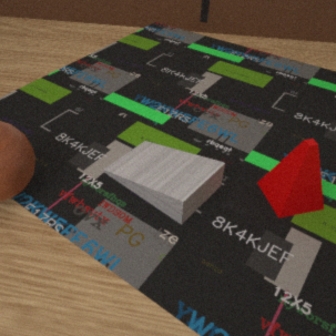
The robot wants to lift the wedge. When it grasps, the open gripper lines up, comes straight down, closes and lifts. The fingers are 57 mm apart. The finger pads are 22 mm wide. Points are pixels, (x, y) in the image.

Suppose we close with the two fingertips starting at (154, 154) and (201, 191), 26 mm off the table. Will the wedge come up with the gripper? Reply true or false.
false
